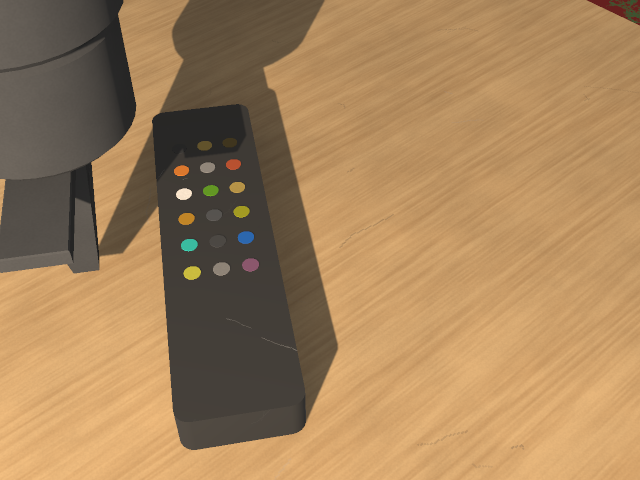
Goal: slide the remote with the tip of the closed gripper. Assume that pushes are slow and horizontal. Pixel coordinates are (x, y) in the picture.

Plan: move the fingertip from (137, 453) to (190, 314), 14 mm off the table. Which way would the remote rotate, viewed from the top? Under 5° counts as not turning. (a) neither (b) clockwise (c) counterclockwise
c
